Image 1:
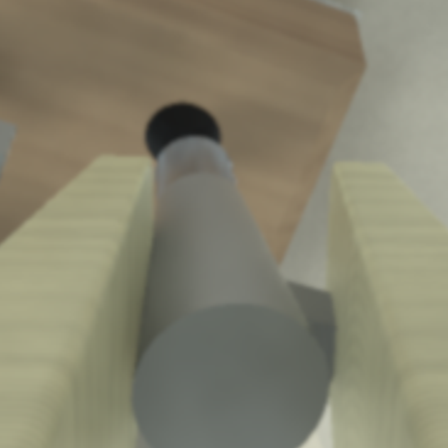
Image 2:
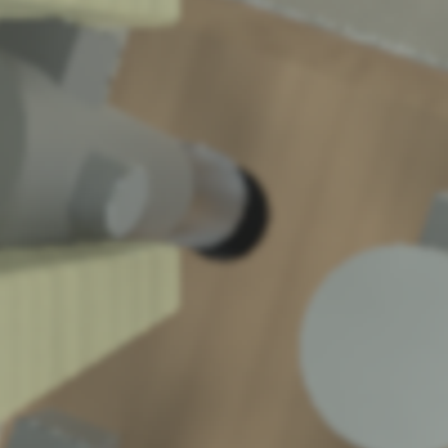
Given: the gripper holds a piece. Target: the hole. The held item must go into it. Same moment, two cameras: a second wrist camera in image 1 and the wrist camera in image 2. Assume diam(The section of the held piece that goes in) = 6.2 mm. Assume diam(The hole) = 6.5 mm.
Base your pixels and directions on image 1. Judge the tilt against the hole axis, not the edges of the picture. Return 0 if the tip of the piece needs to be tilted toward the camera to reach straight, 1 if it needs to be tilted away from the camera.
0
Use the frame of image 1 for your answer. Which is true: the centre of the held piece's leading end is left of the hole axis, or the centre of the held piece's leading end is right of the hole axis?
Right
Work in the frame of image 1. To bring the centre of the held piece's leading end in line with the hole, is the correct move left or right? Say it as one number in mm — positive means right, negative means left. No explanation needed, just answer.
-1.2
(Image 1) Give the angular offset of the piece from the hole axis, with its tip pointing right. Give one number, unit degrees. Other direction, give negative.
-6.0
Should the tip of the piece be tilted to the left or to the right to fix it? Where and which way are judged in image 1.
The tip should be tilted to the right.
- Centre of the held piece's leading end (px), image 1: (193, 172)
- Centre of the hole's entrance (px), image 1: (182, 137)
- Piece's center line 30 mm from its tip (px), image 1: (227, 364)
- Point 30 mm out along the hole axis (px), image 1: (156, 335)
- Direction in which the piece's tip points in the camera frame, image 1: [-0.16, -0.31, 0.94]
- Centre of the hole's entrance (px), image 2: (223, 213)
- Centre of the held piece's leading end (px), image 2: (199, 197)
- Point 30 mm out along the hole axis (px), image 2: (32, 232)
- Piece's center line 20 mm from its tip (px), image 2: (49, 165)
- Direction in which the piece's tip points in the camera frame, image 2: [0.33, 0.11, 0.94]
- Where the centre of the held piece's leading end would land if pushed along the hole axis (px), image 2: (229, 195)
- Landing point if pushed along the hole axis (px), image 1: (196, 142)
